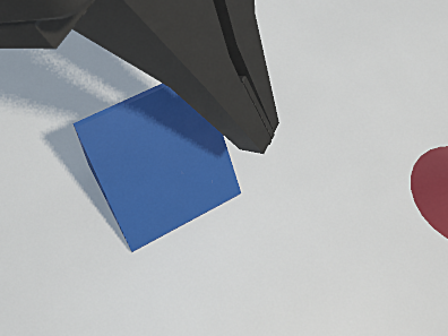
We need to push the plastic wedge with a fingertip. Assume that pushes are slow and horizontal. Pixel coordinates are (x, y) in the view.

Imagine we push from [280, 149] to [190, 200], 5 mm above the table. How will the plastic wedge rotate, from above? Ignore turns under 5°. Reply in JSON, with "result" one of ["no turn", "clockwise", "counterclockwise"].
{"result": "clockwise"}
